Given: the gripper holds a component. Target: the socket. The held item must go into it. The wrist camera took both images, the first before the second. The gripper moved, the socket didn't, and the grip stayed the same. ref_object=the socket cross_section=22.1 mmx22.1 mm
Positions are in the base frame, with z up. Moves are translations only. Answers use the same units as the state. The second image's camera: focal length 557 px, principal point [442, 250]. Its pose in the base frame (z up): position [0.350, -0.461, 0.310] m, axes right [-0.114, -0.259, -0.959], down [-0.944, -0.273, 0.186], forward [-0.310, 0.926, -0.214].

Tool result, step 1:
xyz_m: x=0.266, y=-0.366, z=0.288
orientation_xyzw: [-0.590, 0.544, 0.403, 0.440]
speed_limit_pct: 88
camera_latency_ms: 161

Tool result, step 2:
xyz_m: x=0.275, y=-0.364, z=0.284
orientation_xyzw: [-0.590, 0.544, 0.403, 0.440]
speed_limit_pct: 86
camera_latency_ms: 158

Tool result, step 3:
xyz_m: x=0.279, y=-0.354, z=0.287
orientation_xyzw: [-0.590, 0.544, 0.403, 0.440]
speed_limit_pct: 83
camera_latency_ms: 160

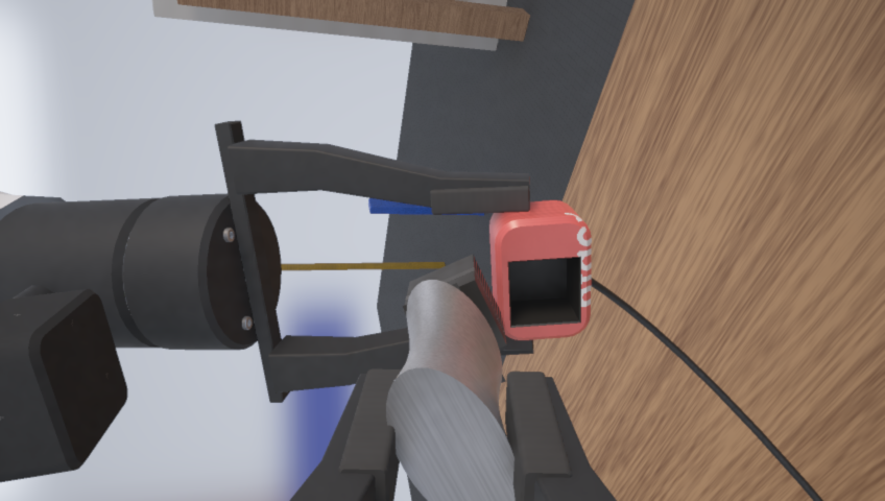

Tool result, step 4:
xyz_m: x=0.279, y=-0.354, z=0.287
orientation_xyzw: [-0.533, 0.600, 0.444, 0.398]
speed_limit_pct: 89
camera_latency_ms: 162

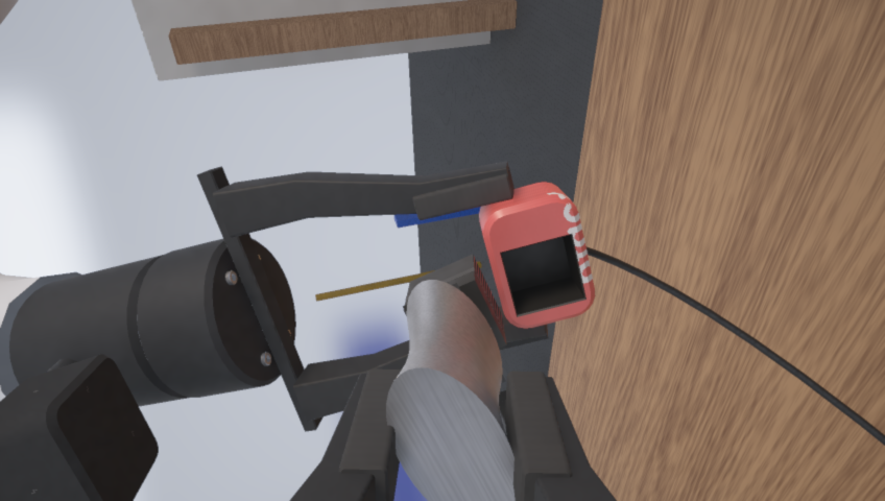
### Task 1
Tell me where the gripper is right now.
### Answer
x=0.279, y=-0.354, z=0.287
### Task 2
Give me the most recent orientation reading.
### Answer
[-0.533, 0.600, 0.444, 0.398]
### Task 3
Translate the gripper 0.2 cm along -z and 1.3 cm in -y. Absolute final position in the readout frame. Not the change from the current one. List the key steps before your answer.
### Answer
Now at x=0.279, y=-0.354, z=0.287
Move by x=0.000, y=-0.013, z=-0.002
x: 0.279 + 0.000 = 0.279
y: -0.354 - 0.013 = -0.367
z: 0.287 - 0.002 = 0.285
Final answer: x=0.279, y=-0.367, z=0.285
